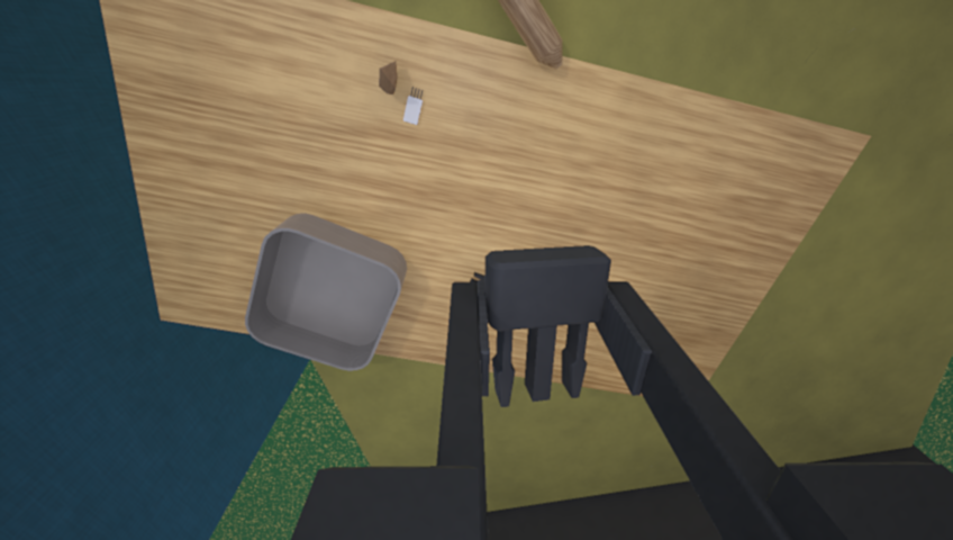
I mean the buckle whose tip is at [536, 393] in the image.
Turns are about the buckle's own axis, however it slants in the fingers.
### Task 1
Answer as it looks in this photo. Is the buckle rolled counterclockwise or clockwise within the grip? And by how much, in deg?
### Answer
9° counterclockwise
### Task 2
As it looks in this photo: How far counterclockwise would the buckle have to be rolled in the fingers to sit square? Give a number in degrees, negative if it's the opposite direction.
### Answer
-9
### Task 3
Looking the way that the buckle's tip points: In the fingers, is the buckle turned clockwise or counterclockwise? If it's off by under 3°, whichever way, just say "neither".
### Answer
counterclockwise
